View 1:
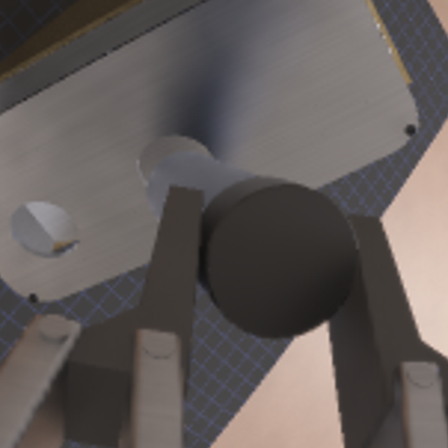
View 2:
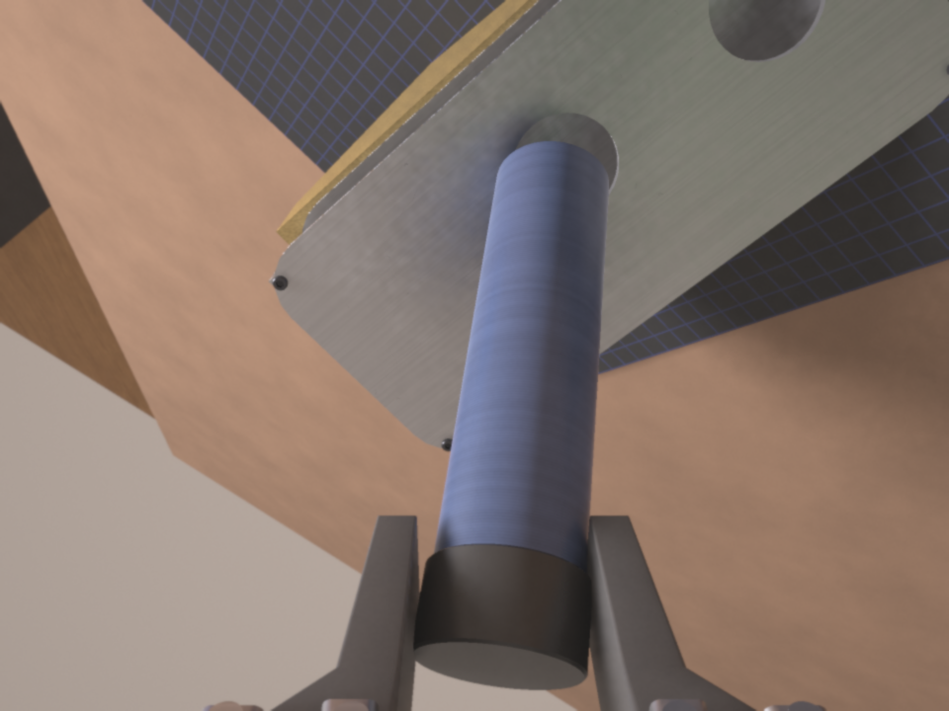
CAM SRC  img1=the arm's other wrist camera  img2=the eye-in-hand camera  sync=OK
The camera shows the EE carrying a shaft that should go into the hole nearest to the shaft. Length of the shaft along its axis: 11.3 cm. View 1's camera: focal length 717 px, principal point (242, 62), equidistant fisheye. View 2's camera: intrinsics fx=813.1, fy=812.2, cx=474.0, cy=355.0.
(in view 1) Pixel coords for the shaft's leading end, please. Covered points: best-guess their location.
(186, 190)

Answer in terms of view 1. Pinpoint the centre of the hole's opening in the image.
(176, 168)

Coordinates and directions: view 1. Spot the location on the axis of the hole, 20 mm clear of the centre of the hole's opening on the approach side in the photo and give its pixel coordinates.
(172, 202)

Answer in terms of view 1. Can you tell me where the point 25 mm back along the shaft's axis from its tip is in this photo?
(199, 200)

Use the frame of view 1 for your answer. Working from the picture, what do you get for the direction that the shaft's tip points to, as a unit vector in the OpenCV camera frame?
[-0.23, 0.06, 0.97]

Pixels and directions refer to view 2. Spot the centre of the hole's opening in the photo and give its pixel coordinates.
(565, 167)

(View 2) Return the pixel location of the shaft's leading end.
(553, 179)

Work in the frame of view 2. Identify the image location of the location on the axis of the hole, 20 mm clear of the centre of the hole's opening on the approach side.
(574, 188)

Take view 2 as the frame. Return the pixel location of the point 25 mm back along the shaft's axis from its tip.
(544, 258)

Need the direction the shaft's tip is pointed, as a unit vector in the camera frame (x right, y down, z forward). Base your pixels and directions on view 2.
[0.13, -0.82, 0.55]

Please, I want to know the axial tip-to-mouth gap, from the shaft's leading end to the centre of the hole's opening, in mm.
11.9

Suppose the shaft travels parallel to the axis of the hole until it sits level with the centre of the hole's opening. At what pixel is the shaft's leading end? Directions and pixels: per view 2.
(549, 167)

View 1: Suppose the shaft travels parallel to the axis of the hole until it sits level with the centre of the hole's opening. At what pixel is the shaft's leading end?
(188, 171)

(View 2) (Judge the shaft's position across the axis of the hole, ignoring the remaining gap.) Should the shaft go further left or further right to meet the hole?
right

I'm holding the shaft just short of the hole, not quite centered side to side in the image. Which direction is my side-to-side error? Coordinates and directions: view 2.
Leftward.

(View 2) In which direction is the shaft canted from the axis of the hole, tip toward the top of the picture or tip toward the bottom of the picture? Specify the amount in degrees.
30 degrees up

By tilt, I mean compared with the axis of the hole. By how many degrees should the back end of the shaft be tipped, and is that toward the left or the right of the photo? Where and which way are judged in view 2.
8°, toward the right.

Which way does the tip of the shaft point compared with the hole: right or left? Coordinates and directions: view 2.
Right
